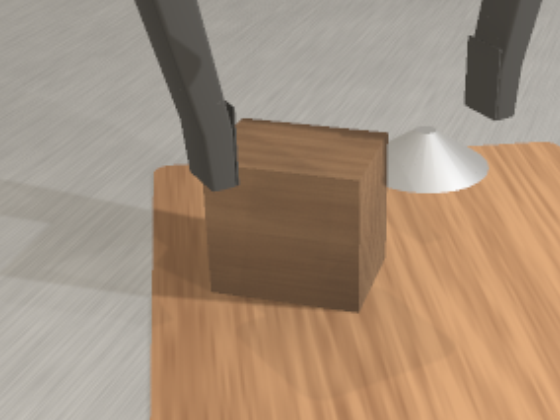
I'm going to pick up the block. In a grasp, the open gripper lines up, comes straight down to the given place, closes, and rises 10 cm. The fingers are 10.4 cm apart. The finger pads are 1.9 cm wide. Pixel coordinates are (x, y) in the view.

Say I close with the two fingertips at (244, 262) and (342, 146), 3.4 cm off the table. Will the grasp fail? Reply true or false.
false
